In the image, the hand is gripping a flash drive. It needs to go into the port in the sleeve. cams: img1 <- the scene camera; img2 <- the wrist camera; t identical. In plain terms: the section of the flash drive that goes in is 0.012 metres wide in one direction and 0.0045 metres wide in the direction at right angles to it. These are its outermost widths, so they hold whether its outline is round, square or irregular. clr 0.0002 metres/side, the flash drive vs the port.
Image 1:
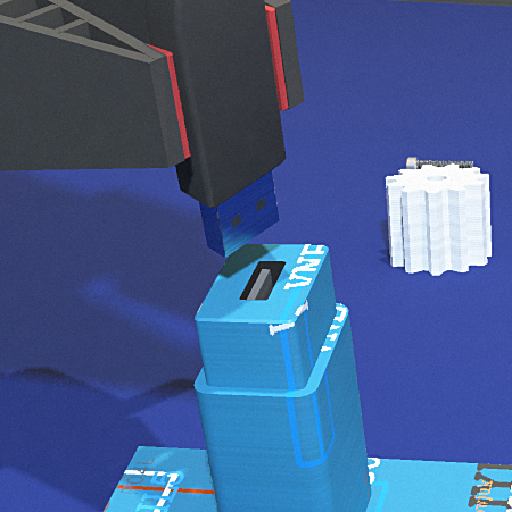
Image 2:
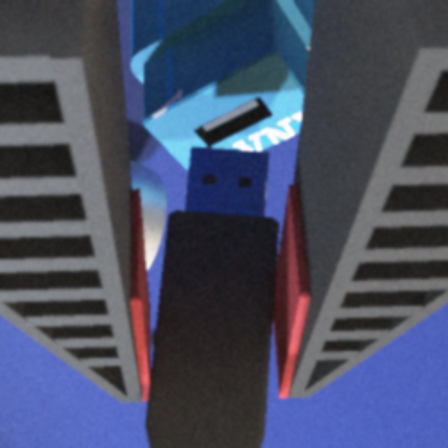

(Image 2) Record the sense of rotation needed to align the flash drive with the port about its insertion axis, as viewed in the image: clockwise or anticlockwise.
anticlockwise
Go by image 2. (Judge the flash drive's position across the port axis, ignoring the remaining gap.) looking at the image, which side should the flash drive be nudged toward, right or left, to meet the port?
right
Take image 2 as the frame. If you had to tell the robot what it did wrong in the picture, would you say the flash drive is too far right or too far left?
I'd say it's too far left.
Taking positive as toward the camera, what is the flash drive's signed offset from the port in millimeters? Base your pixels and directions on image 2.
+1.9 mm
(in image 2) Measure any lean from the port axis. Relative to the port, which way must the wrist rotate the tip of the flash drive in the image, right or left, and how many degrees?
Left, 8 degrees
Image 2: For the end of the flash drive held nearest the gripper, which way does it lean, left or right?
left
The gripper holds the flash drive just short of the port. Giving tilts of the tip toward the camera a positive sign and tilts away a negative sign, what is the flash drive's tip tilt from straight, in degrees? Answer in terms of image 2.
+8°
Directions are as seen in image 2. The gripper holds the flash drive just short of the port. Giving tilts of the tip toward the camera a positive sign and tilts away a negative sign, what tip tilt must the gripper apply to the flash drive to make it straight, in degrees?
-8°
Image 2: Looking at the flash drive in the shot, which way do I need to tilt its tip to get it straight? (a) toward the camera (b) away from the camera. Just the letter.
b
